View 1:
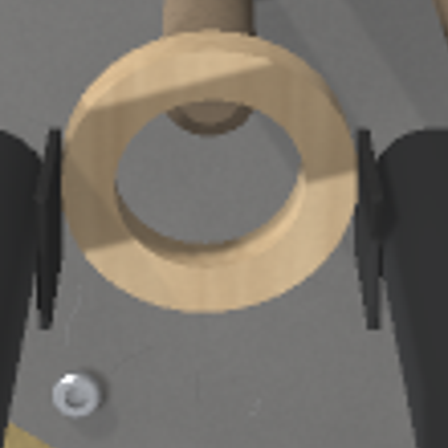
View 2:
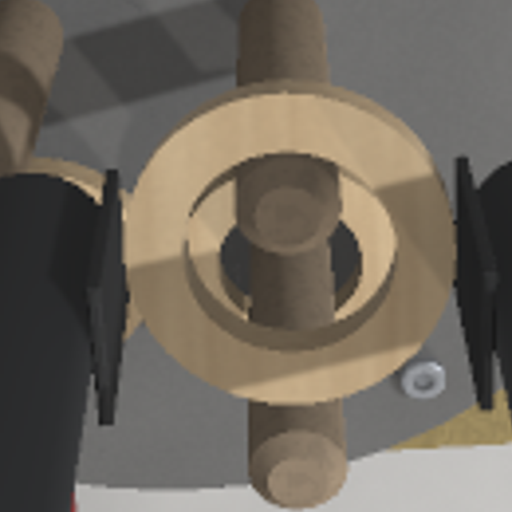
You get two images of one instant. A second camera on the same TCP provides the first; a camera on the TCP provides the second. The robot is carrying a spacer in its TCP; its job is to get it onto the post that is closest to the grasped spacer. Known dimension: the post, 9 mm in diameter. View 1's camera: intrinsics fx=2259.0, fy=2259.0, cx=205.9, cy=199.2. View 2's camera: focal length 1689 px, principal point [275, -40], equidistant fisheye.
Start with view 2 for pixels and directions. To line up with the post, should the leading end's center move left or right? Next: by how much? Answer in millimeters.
0.2 mm left
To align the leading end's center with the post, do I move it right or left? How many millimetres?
0.2 mm left
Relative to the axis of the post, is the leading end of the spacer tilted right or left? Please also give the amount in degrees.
3.5° right
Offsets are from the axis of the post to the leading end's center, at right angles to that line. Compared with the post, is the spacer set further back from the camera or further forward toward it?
Further forward
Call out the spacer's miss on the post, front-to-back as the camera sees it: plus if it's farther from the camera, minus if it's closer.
-3.2 mm
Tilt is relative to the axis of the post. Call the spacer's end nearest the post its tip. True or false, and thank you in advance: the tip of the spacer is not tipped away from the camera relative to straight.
False
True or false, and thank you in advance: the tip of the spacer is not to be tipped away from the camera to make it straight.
True
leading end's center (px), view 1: [207, 162]
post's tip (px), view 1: [209, 94]
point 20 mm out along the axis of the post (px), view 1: [209, 170]
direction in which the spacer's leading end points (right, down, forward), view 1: [-0.06, -0.49, 0.87]
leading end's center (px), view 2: [291, 234]
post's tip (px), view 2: [288, 216]
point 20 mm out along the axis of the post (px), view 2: [293, 349]
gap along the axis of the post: 8.9 mm
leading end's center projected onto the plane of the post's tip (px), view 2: [289, 181]
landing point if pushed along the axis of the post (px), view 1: [207, 128]
